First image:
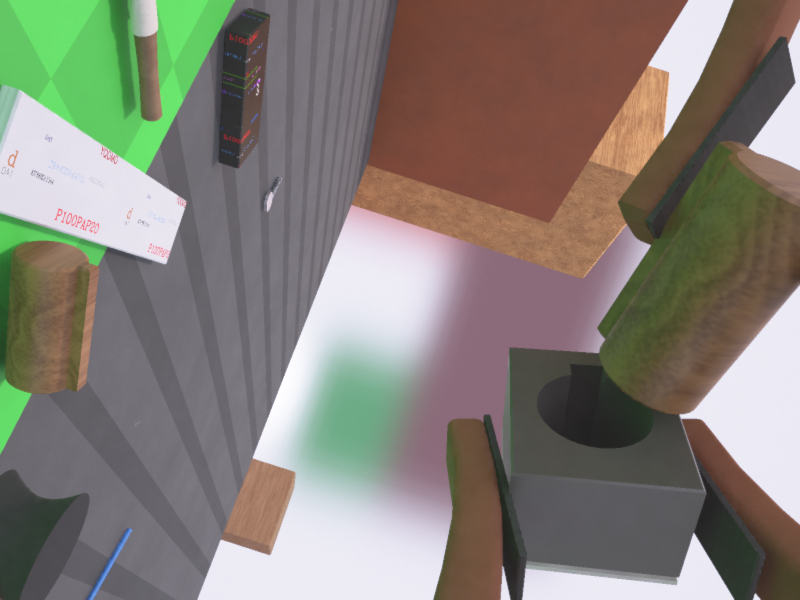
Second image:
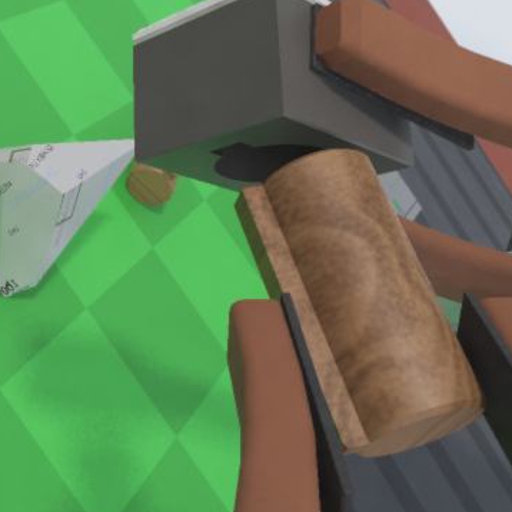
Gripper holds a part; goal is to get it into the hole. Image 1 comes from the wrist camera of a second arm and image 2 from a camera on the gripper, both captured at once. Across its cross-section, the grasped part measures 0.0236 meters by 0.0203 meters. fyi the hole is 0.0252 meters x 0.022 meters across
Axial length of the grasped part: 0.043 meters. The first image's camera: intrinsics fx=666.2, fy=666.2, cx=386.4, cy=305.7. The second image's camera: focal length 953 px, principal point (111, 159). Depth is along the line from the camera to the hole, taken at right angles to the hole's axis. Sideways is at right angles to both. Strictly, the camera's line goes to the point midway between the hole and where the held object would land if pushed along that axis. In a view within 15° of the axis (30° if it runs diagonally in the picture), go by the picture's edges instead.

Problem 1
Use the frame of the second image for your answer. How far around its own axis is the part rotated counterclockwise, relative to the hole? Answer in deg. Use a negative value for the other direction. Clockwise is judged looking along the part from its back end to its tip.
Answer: 33
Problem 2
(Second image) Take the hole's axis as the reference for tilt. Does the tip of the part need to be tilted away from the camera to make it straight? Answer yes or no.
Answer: no
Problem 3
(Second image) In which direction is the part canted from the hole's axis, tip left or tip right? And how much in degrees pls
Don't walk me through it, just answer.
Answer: 17° left
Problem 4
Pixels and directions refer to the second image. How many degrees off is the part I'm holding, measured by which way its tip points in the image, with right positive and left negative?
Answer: -17°
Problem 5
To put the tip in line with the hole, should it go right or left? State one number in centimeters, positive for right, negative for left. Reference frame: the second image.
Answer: -0.6
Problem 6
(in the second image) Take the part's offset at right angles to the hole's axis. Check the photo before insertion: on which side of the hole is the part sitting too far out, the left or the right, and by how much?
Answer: The right, 6 mm
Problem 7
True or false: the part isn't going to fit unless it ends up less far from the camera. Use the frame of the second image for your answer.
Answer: False
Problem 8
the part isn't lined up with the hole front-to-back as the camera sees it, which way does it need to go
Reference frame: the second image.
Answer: back, away from the camera
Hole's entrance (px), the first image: (594, 408)
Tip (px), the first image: (645, 377)
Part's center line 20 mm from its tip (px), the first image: (706, 297)
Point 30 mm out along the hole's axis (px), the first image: (618, 273)
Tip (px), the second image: (310, 180)
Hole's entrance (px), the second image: (275, 164)
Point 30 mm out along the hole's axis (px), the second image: (286, 335)
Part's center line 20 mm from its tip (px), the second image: (357, 287)
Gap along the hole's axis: 0.6 cm
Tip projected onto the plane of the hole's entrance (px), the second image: (307, 148)
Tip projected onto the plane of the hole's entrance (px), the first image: (640, 400)
